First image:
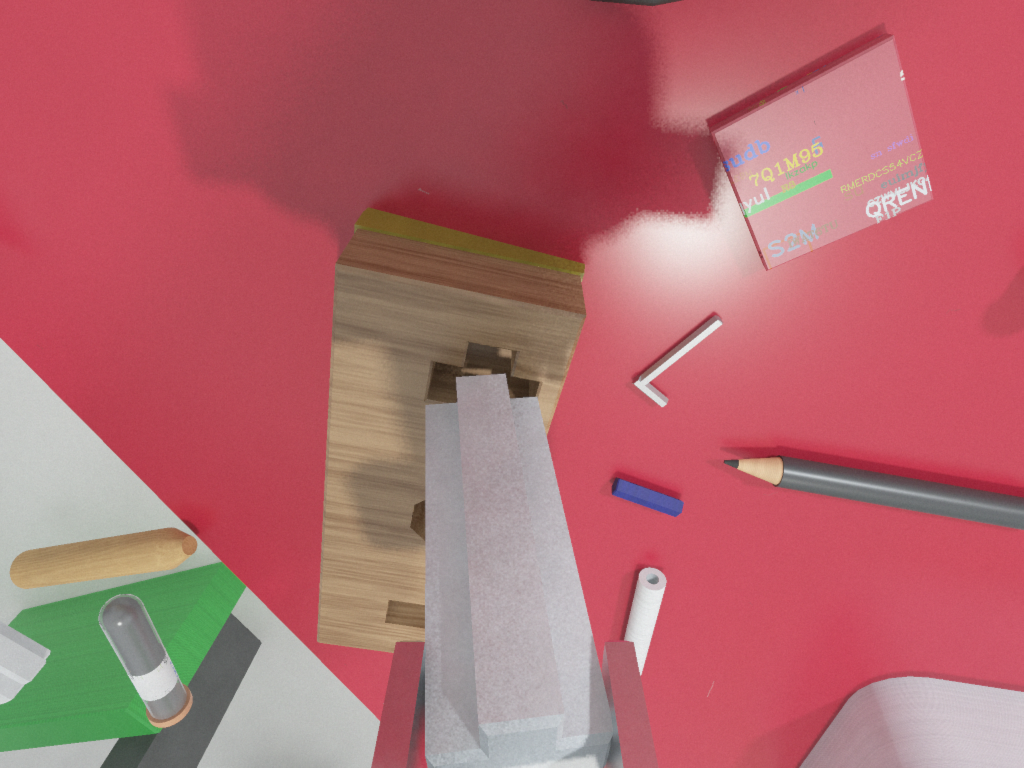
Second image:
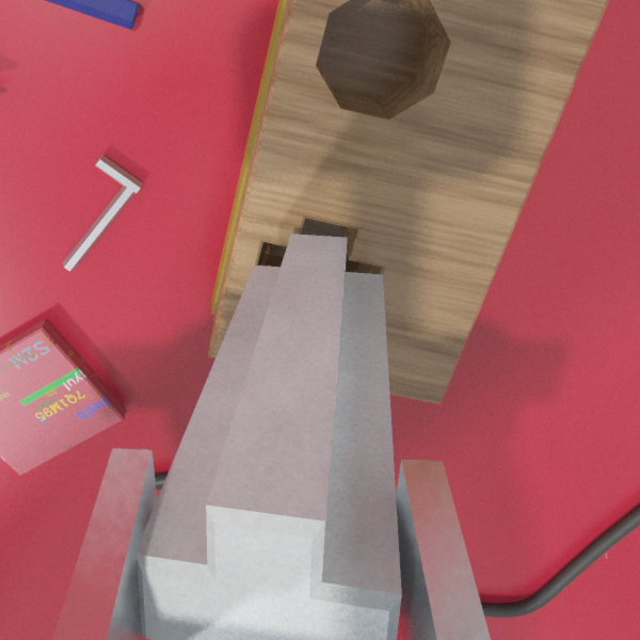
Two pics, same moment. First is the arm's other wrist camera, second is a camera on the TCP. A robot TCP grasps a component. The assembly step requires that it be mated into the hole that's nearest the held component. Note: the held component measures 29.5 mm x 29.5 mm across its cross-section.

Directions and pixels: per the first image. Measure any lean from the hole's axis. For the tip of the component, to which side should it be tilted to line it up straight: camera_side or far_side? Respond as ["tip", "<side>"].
["tip", "far_side"]
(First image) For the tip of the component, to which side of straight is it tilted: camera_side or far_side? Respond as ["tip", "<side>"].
["tip", "camera_side"]
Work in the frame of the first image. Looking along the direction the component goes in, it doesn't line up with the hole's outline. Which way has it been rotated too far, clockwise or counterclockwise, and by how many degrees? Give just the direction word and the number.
counterclockwise 12
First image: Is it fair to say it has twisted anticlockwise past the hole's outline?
Yes
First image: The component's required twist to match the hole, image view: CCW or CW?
CW
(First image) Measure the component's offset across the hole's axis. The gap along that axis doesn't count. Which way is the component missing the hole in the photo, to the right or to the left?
It's missing it to the right.
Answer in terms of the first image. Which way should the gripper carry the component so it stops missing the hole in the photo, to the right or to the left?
It should carry it to the left.
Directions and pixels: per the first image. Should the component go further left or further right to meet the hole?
left
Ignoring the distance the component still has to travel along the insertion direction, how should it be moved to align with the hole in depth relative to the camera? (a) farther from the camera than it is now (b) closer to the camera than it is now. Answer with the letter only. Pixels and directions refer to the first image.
b
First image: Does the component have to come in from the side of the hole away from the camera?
Yes
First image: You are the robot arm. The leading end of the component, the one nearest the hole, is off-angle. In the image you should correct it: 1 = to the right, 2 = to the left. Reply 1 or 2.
1
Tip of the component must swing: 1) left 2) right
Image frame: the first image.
2
